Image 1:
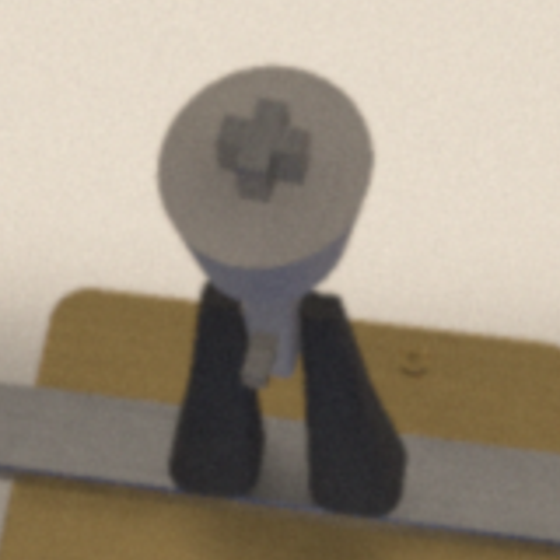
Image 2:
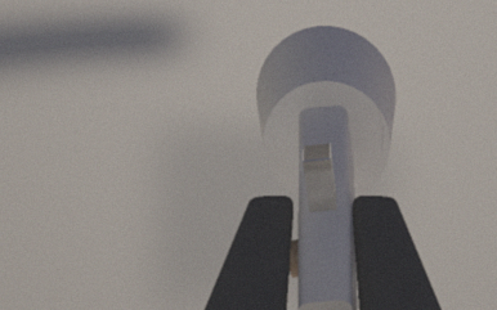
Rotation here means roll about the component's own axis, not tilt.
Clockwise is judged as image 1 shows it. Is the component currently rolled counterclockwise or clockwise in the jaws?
clockwise
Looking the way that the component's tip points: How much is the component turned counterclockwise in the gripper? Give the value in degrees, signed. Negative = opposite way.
6
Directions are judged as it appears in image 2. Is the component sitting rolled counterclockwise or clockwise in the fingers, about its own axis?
counterclockwise
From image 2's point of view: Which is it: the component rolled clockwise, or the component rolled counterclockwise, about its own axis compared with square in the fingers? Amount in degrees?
6 degrees counterclockwise
